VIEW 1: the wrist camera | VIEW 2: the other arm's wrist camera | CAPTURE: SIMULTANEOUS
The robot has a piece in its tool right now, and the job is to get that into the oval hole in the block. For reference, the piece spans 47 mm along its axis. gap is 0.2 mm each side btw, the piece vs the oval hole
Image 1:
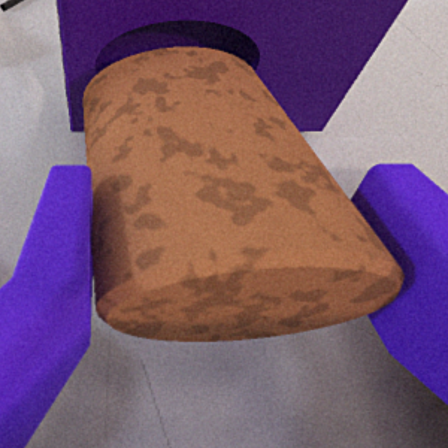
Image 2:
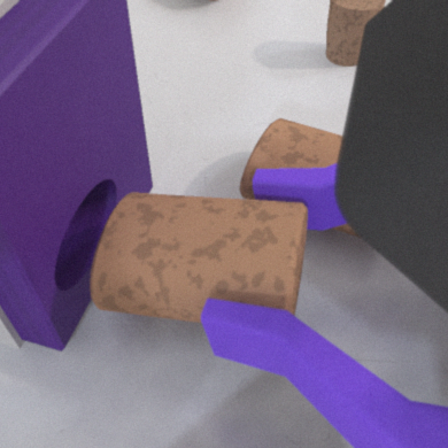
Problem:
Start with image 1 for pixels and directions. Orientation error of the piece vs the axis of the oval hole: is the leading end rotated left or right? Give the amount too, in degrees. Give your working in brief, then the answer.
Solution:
Leading end at x=168, y=92
30 mm back along its center line: x=208, y=198
If it were straight, that would be at x=188, y=214
The difference has a component of 22.6 px right
At about 6.72 px/mm, that's 22.6 / 6.72 = 3.4 mm
Its tail end leans asin(3.4 / 30) = 7° that way, so its leading end points left
Answer: 7° left

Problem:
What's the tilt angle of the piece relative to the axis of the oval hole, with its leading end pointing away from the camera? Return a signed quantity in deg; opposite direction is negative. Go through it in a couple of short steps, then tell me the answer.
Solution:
Leading end at x=168, y=92
30 mm back along its center line: x=208, y=198
If it were straight, that would be at x=188, y=214
The difference has a component of 10.3 px closer to the camera
At about 3.49 px/mm, that's 10.3 / 3.49 = 3.0 mm
Its tail end leans asin(3.0 / 30) = 6° that way, so its leading end points farther from the camera
Answer: 6
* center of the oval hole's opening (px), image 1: x=176, y=65
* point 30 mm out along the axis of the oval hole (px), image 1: x=196, y=169
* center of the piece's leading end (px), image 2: x=115, y=248
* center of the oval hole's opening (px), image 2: x=88, y=232
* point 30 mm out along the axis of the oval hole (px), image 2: x=195, y=258
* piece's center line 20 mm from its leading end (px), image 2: x=189, y=255
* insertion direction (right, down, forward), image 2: [-0.95, -0.24, 0.19]
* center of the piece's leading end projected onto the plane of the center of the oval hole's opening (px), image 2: x=84, y=240
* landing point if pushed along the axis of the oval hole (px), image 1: x=164, y=66

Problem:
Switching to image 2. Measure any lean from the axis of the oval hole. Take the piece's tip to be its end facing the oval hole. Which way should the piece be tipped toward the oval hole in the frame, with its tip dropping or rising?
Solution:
rising

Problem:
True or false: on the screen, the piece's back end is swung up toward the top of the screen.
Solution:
True
